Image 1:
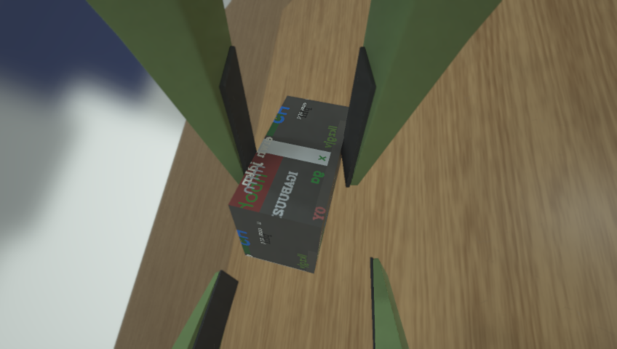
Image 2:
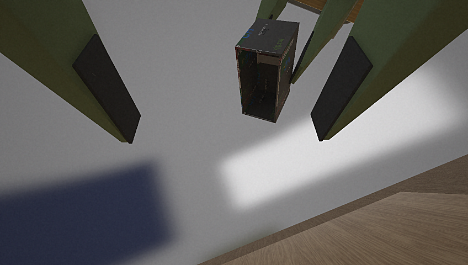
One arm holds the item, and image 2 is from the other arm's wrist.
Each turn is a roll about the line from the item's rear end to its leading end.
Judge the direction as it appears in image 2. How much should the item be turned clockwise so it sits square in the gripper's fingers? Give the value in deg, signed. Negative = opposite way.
+16

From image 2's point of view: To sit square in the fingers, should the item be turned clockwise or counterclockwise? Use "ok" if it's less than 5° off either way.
Clockwise

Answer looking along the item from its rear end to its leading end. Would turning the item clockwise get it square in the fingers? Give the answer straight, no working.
No

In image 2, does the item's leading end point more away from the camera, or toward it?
Toward
